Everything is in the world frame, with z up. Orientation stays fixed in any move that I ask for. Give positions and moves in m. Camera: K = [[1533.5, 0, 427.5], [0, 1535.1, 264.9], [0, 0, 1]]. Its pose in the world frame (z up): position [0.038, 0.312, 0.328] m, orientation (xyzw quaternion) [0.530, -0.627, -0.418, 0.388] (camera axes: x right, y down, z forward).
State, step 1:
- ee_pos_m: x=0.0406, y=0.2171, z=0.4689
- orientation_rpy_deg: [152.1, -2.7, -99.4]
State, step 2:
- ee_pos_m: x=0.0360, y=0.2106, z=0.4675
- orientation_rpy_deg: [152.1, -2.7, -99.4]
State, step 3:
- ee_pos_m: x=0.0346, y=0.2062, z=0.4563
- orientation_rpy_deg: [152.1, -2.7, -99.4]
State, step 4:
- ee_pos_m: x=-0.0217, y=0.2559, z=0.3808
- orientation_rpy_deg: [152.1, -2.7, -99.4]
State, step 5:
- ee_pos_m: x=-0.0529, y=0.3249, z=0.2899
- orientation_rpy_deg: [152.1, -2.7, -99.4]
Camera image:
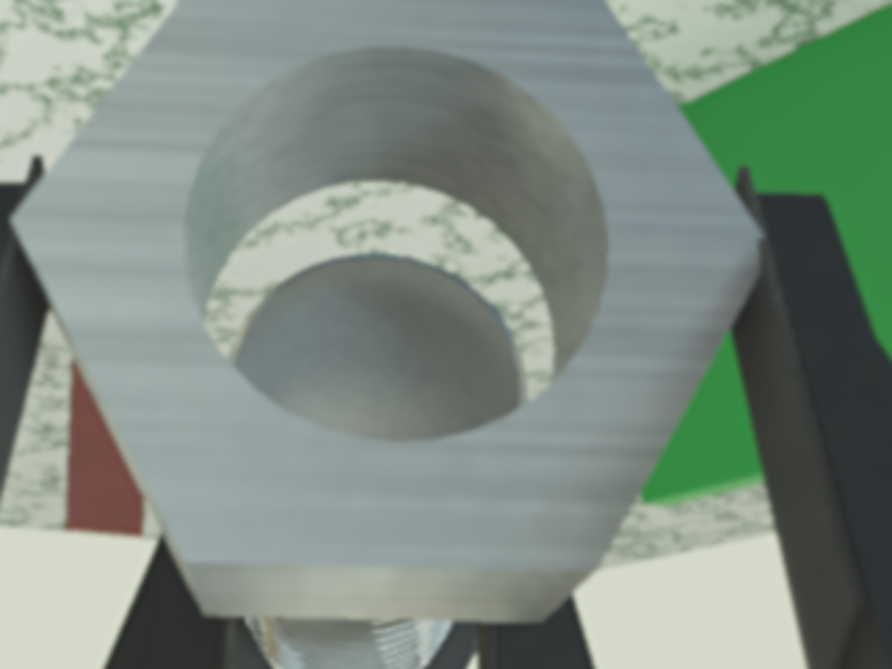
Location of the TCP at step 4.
x=-0.0217, y=0.2559, z=0.3808

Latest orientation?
[152.1, -2.7, -99.4]

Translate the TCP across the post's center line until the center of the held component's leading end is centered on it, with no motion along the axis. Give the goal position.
x=-0.0529, y=0.3247, z=0.2903
